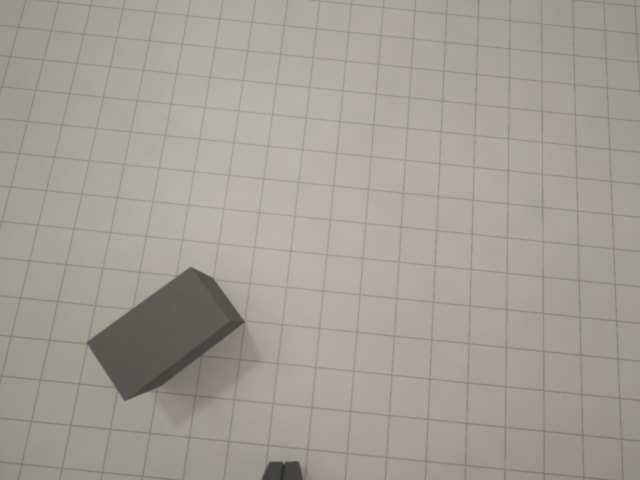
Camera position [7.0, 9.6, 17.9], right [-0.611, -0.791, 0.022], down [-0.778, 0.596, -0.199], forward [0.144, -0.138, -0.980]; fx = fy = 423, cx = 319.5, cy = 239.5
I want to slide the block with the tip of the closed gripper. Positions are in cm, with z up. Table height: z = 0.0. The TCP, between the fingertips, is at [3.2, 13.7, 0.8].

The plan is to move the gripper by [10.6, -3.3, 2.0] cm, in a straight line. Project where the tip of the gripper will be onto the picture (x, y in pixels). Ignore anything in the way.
[180, 190]

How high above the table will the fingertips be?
2.8 cm

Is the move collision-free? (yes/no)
no

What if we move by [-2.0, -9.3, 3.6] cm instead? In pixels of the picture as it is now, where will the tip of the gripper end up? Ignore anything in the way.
[554, 372]

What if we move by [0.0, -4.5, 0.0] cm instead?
[379, 398]
